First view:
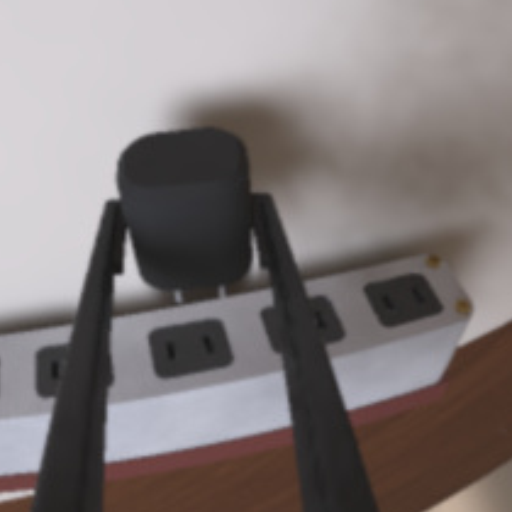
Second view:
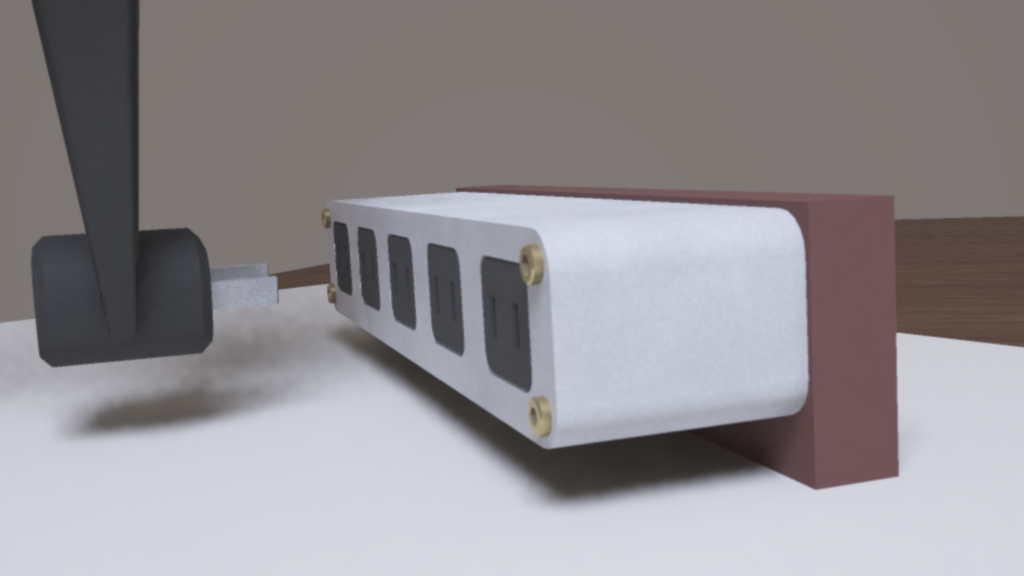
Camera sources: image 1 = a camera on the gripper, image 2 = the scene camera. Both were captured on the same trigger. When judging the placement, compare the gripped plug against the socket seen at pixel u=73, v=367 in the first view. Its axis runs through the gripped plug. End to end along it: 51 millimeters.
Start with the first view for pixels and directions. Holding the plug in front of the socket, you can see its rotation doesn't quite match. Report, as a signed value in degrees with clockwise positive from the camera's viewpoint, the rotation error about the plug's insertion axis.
+9 degrees
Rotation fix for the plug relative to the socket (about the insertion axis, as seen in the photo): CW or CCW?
CCW
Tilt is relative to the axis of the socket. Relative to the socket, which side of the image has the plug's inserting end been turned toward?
Right
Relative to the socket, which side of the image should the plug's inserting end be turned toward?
Left
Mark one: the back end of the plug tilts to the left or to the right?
left
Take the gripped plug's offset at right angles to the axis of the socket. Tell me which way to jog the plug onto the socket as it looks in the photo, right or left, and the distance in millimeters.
Left, 44.2 millimeters
